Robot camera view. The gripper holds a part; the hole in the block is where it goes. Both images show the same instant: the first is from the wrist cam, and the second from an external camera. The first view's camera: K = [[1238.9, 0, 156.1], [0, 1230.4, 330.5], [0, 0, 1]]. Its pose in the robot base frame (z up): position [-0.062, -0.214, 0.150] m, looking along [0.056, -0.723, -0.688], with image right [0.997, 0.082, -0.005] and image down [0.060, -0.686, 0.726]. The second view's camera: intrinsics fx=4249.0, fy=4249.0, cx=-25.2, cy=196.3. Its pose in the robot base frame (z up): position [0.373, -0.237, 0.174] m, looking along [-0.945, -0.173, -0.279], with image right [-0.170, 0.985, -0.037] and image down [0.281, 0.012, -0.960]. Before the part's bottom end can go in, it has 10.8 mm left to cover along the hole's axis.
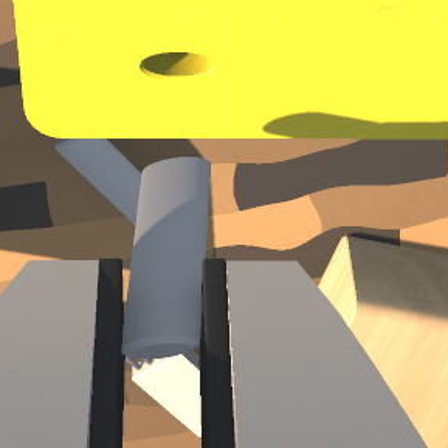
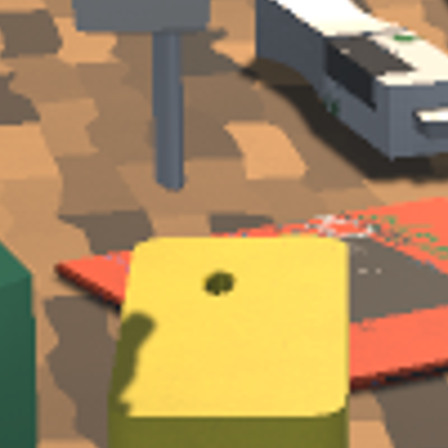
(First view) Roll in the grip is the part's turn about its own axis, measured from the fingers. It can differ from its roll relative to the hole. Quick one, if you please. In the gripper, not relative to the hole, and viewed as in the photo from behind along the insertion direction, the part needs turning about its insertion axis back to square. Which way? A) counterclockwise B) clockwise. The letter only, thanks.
B
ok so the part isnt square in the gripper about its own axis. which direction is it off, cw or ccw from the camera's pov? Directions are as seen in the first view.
ccw
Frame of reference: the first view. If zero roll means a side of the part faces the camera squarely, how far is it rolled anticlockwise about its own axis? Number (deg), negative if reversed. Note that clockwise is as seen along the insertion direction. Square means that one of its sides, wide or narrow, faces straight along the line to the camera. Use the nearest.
18
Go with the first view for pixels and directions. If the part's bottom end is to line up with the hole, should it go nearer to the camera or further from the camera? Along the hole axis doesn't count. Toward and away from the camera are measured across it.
nearer
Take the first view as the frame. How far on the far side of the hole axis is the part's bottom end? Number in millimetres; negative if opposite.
5
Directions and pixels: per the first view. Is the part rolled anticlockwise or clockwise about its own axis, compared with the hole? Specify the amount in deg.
anticlockwise, 14°
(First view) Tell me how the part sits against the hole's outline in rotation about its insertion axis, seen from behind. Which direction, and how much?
Counterclockwise, 14 degrees
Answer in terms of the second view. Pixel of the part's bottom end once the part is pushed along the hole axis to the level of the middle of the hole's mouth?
(172, 283)
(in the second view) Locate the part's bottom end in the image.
(170, 185)
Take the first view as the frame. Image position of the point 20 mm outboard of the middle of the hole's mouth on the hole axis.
(179, 186)
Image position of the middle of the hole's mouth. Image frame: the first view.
(177, 66)
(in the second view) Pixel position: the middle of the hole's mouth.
(218, 283)
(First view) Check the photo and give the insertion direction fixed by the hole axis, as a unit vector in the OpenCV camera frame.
[0.00, -0.73, 0.69]
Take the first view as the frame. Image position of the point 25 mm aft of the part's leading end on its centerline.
(160, 341)
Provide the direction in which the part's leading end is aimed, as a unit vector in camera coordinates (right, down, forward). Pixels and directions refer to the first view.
[0.07, -0.73, 0.68]
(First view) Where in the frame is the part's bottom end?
(176, 165)
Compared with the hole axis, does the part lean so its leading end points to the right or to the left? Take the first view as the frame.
right
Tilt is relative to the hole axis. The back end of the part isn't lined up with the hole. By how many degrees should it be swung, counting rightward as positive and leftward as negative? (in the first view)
+4°
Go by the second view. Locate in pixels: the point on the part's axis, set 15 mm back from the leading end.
(166, 45)
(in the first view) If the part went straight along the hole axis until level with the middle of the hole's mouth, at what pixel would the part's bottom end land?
(176, 103)
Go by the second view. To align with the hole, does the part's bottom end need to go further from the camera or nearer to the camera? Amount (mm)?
0 mm
